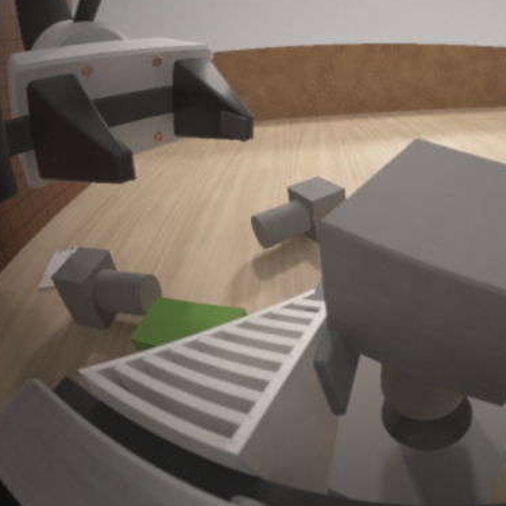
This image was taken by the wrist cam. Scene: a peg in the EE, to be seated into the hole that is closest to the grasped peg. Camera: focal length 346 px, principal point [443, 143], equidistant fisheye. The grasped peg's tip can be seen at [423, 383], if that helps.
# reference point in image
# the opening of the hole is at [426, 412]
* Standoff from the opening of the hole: 10.2 mm
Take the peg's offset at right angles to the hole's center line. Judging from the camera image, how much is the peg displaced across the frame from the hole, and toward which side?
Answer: 1.0 mm toward the left
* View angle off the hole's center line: 29°
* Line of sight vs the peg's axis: 26°
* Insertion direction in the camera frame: [-0.03, 0.96, 0.29]
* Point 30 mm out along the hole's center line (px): [426, 350]
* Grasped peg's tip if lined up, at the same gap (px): [426, 394]
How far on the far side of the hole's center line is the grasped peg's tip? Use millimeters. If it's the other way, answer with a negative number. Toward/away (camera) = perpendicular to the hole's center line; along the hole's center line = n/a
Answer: 3.9
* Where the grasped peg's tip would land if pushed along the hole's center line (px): [423, 401]
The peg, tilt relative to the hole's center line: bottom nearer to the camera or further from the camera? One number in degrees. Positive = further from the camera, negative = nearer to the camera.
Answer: 8
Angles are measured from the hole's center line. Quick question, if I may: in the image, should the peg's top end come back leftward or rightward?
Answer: It should come back 7° leftward.
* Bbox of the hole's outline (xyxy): [381, 378, 472, 450]
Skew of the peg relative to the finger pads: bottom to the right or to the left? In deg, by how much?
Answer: 9° left
